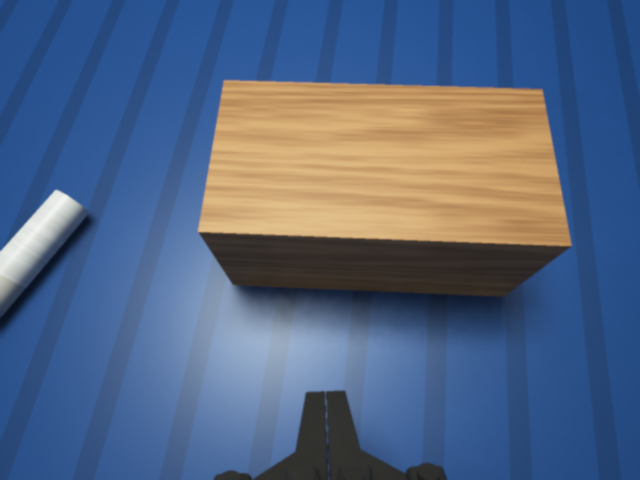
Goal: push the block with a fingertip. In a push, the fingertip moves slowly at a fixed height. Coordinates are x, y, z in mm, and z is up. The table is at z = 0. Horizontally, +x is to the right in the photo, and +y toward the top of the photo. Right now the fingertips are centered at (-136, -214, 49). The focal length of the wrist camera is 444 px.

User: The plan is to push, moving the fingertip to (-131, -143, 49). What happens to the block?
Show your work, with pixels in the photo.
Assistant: The push goes from (326, 412) to (341, 189).
In the photo, it goes mostly up.
The center of mass is at (373, 195). Projected to the push's height, it's at (379, 166).
The push's line passes left of the center of mass.
Pushing up, left of the center of mass, turns it clockwise.
Answer: It slides, and turns clockwise by about 15° (seen from above).
